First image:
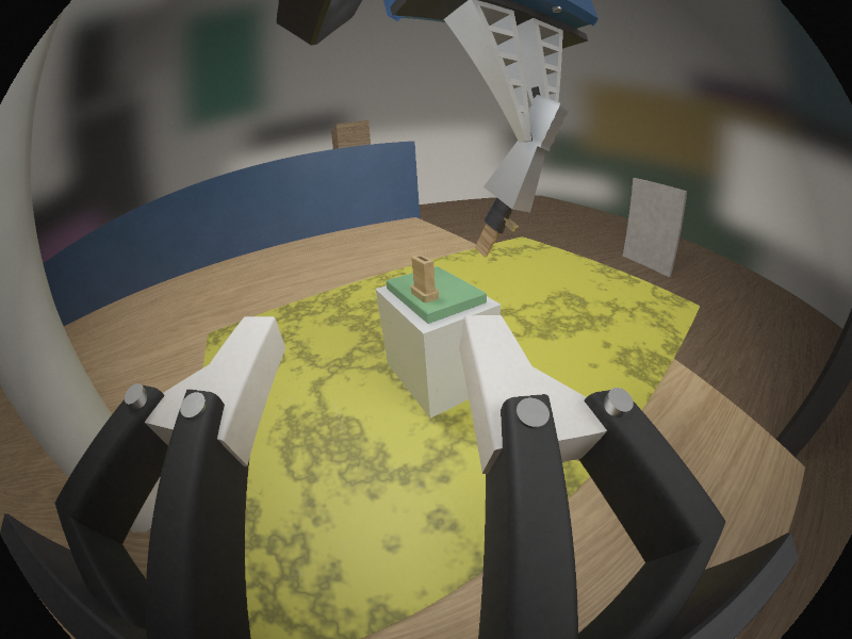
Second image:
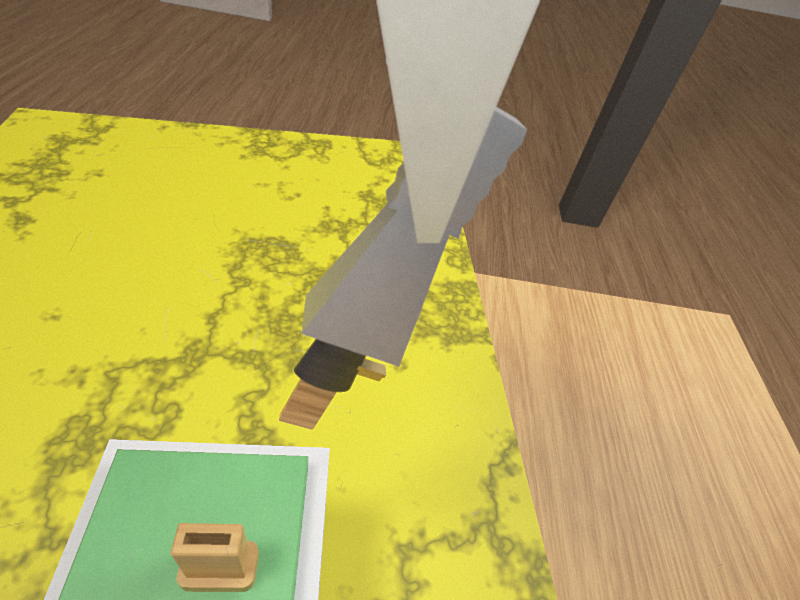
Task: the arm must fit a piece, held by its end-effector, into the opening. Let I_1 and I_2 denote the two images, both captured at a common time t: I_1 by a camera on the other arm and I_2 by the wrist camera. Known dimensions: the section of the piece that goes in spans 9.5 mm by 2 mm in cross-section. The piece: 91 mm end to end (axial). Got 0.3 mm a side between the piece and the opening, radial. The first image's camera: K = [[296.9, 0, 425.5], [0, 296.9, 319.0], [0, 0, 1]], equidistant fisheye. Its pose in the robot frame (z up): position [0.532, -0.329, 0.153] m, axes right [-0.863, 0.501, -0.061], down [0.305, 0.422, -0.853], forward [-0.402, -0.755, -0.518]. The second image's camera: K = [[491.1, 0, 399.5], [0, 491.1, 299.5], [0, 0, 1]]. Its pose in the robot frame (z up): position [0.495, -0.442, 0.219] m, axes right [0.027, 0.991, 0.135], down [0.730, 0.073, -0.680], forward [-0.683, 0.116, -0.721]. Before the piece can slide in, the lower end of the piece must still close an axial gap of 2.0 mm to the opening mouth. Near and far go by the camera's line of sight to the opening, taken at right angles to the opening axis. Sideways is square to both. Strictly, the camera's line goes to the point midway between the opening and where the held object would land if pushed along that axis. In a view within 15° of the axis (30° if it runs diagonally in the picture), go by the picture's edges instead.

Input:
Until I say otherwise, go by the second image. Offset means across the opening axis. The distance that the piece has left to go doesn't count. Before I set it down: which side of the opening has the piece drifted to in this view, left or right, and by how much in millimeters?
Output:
Right, 24.7 millimeters

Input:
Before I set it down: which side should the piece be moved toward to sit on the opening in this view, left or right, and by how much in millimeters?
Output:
Left, 24.7 millimeters

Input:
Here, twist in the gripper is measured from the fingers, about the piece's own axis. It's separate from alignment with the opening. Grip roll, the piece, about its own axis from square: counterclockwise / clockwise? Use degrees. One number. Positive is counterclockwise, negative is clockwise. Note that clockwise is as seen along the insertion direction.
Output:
-4.2

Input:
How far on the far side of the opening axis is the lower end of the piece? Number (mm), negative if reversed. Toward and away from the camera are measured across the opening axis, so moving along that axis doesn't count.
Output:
21.6

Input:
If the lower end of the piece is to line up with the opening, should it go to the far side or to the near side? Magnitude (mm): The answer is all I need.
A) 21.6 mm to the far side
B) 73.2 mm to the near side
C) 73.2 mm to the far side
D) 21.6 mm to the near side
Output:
D

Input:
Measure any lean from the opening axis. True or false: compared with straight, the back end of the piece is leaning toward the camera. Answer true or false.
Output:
false

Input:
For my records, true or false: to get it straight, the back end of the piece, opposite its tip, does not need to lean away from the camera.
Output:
True

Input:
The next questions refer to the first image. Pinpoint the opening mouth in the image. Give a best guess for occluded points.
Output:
(422, 258)

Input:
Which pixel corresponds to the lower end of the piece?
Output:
(480, 252)

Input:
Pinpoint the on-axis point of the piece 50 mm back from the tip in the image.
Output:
(519, 172)

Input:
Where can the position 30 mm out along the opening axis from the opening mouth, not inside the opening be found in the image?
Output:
(418, 205)

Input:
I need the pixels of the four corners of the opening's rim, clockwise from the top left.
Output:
(416, 256), (419, 255), (428, 260), (424, 261)

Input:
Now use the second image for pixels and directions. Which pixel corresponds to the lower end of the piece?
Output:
(295, 422)

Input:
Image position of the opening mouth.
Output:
(207, 538)

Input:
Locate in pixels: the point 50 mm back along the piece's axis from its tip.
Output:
(383, 279)

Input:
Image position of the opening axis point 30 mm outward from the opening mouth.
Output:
(182, 483)

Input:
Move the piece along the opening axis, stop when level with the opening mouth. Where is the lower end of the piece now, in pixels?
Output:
(296, 426)

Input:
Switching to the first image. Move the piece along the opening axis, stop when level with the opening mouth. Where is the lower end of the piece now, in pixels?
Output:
(480, 255)
